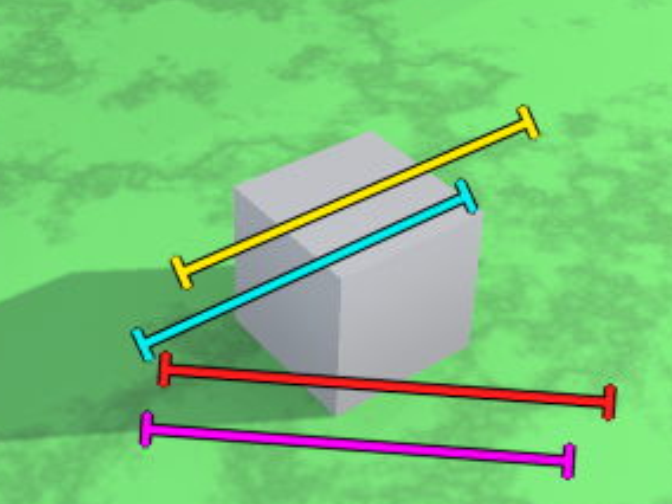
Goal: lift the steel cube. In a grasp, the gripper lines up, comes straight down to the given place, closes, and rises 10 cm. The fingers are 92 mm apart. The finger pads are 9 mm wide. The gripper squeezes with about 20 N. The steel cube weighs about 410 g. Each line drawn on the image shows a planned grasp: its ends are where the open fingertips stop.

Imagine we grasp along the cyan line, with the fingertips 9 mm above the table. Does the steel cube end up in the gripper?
Yes
